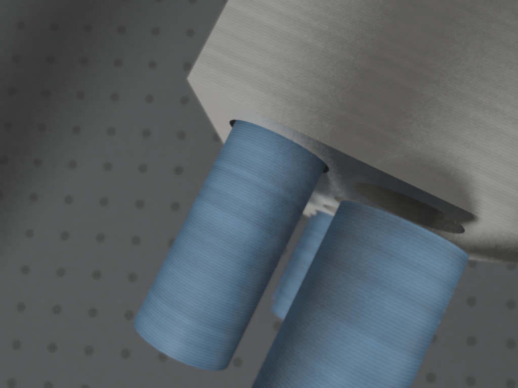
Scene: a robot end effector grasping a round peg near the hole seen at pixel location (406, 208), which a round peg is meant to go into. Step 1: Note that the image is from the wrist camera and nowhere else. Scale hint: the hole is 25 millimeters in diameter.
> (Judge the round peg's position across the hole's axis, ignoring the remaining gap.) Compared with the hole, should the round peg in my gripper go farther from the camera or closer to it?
It should go farther from the camera.
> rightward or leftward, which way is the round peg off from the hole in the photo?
rightward
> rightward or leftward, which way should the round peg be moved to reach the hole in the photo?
leftward
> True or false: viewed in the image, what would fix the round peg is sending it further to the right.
False
